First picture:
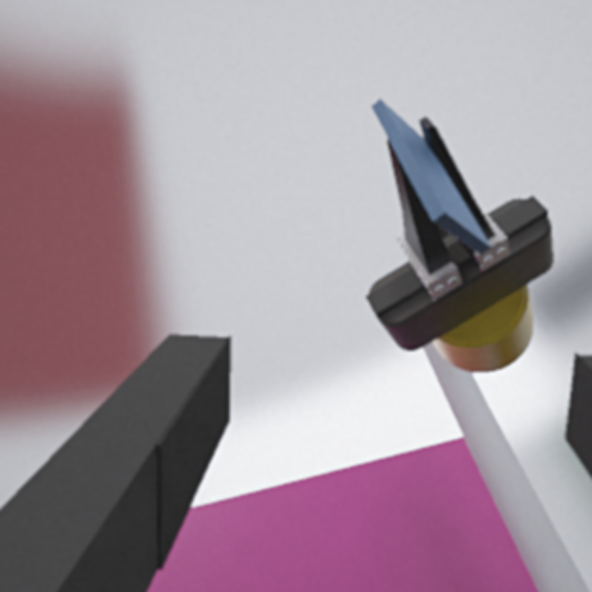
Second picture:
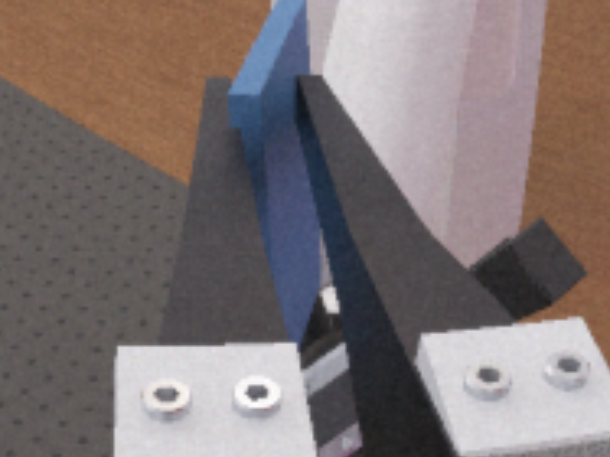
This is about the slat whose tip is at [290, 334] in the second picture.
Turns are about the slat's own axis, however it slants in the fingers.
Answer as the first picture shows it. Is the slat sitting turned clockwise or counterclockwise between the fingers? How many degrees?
20 deg counterclockwise

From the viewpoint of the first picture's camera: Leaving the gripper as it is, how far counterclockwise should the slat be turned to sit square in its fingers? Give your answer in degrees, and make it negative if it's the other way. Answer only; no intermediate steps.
-20

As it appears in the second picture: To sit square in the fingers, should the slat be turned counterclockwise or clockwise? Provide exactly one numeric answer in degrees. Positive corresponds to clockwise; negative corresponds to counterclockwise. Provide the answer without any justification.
-20

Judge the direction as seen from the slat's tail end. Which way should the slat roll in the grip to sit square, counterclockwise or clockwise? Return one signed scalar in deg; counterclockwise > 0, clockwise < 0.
20
